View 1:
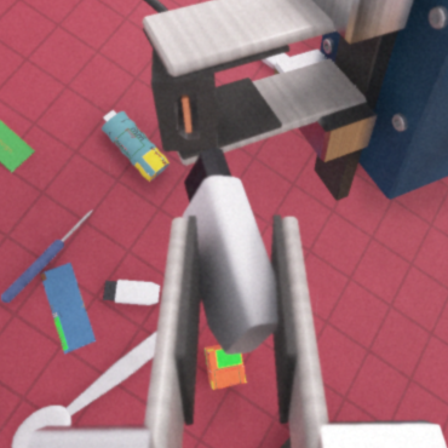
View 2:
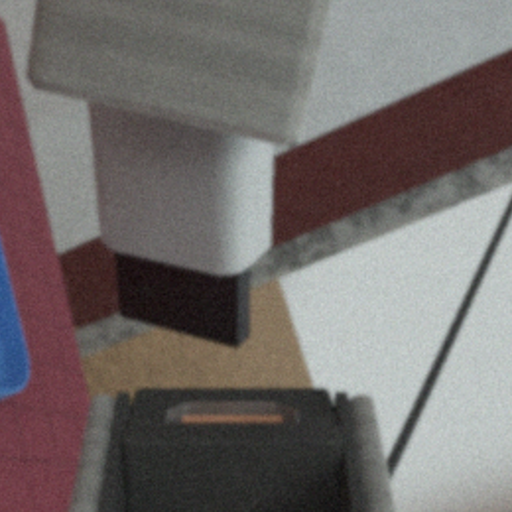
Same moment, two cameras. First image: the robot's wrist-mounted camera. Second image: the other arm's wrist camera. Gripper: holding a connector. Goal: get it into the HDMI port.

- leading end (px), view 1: [200, 168]
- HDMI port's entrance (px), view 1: [187, 118]
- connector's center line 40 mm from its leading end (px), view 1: [252, 339]
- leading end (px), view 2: [187, 324]
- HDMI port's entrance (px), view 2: [232, 411]
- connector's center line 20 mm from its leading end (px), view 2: [181, 137]
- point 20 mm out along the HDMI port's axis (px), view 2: [232, 238]
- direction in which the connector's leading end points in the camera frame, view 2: [0.00, 0.86, 0.51]
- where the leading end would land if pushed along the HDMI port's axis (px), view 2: [189, 421]
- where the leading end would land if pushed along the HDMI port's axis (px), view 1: [198, 131]
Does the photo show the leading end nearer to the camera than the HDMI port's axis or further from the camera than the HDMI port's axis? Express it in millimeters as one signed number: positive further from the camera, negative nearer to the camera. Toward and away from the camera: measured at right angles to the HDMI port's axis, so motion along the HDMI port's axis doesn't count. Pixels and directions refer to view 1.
5
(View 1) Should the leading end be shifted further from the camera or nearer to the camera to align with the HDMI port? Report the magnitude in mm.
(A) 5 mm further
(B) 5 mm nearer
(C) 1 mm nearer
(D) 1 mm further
B
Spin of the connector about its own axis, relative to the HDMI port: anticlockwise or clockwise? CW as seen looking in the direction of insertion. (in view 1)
clockwise
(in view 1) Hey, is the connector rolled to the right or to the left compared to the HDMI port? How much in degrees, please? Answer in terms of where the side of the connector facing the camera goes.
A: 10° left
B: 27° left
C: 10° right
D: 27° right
D
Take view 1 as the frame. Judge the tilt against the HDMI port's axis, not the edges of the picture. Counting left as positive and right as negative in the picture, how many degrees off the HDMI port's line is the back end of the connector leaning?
-11°
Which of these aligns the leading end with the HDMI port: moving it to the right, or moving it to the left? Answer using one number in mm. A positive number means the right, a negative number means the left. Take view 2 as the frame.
5
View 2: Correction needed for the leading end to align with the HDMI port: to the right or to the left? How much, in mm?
right, 5 mm
